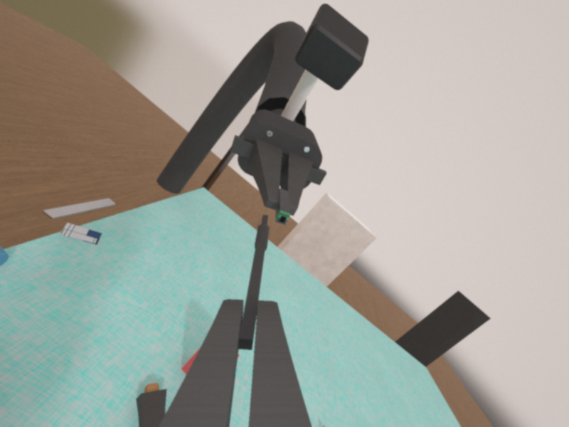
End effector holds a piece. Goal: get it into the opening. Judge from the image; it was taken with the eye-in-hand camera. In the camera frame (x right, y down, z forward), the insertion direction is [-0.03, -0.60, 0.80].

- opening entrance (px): (282, 219)
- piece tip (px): (265, 217)
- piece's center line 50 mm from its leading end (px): (253, 293)
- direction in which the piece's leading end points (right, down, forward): [0.02, -0.58, 0.82]
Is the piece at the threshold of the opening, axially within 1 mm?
yes
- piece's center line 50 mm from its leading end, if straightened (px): (260, 294)
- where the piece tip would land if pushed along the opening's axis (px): (265, 217)
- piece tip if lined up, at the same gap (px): (282, 219)
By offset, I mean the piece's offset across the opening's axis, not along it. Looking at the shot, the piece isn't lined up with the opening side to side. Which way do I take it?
Right
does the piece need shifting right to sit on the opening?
yes
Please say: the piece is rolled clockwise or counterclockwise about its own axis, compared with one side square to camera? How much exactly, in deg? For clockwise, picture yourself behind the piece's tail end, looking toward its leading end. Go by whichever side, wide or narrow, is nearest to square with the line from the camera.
Hard to tell from this view: probably between 16° clockwise and 24° counterclockwise. I'd look again from closer, or from another side.
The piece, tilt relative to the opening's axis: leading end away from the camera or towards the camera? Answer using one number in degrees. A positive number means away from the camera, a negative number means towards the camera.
1
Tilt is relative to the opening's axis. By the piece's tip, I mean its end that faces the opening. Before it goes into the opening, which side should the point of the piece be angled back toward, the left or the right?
It should be angled back toward the left.
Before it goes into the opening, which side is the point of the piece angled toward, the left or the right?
It's angled toward the right.
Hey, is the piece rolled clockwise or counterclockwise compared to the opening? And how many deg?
Hard to tell from this view: probably between 9° clockwise and 30° counterclockwise. A closer look or another angle would help.
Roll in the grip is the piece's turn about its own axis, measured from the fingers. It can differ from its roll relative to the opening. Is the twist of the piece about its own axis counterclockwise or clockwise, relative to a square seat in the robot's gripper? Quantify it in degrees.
Hard to tell from this view: somewhere between 21° clockwise and 18° counterclockwise. I'd look again from closer, or from another side.
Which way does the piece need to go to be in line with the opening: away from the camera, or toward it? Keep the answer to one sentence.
It needs to go away from the camera.
